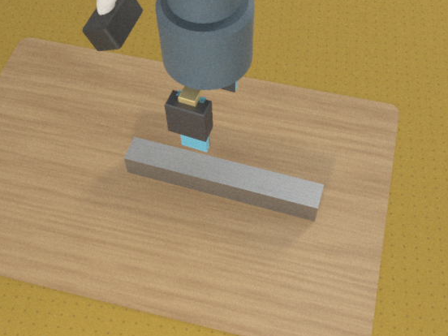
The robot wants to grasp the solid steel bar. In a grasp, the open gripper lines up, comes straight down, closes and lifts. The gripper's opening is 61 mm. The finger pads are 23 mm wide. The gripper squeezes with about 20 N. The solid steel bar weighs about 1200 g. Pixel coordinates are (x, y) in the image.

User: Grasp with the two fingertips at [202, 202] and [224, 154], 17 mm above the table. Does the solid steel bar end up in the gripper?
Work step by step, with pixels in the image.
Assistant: Way in: clear.
The fingers overlap it by 11 mm from their tips.
Width at the pads: 29 mm
Once gripped, the pads press on it head-on.
Weight: about 1200 g
Center of mass: [222, 178], 8 mm horizontally from the middle of where it's gripped
The pads can hold that.
Answer: Yes.
